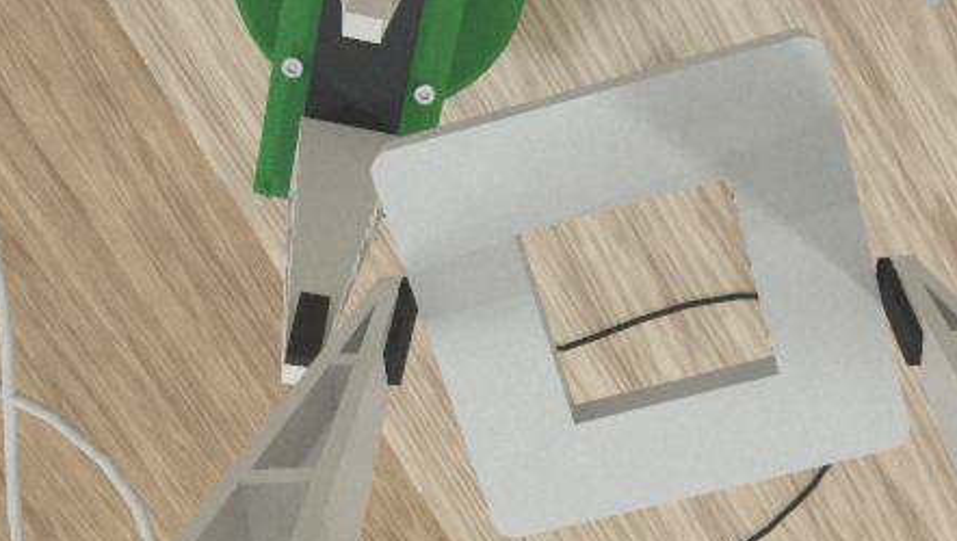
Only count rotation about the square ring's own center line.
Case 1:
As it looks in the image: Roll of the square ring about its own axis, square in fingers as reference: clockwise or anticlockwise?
anticlockwise
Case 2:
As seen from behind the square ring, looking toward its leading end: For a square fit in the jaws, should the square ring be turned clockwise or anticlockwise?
clockwise
